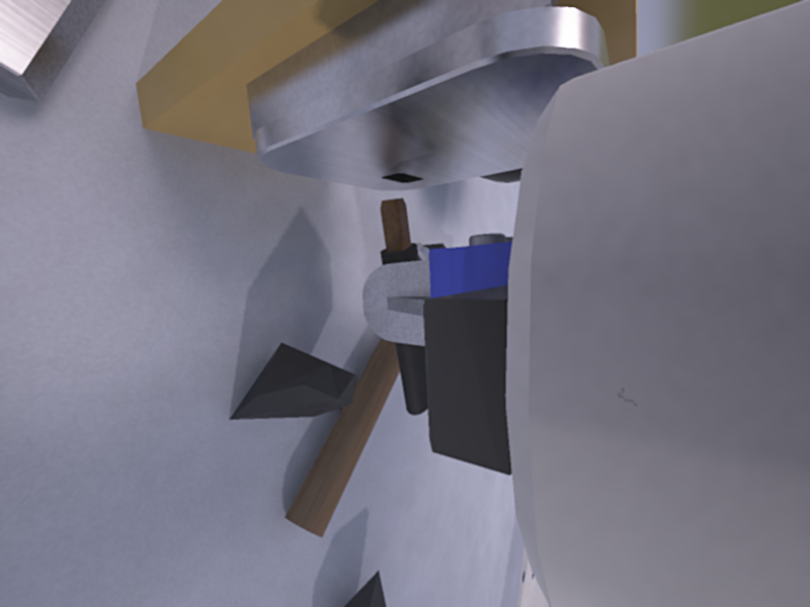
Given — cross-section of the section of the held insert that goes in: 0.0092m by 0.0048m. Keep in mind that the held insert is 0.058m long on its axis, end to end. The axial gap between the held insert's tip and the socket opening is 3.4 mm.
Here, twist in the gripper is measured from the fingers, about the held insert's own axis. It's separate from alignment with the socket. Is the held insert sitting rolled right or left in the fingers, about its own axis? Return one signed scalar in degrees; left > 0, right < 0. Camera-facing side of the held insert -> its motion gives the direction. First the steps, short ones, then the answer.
Across its tip, its midline runs from (385, 200) to (400, 198)
Square in the fingers, that would run from (386, 200) to (398, 198)
So it's rolled about 20° right
Answer: -20
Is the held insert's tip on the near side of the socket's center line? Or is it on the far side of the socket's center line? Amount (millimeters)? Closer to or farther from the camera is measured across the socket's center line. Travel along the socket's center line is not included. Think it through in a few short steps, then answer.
Tip at (392, 199), socket at (403, 178)
Gap along the axis ≈ 3.4 mm
Pushed straight in, it lands at (391, 185)
Its miss has a component of 6.0 px to the far side
Scale that way ≈ 0.92 px/mm
Offset = 6.0 / 0.92 = 6.5 mm
Answer: far side, 6.5 mm
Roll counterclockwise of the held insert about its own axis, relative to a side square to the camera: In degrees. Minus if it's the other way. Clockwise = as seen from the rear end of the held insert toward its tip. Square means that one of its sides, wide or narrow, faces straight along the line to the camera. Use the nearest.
+16
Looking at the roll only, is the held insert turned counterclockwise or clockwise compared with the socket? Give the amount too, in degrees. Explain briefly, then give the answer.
Across its tip, its midline runs from (385, 200) to (400, 198)
Matched to the socket, that would run from (386, 200) to (398, 198)
So it's rolled about 19° clockwise
Answer: clockwise, 19°
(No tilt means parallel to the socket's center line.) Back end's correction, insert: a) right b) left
b
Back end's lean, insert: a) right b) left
a
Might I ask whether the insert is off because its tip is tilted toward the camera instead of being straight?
Yes
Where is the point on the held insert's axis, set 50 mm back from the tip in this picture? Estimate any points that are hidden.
(416, 376)
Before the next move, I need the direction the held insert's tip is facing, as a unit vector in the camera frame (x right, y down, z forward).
[-0.13, -0.95, -0.28]
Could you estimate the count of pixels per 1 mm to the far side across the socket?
1.0
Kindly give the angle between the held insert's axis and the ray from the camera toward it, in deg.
89°
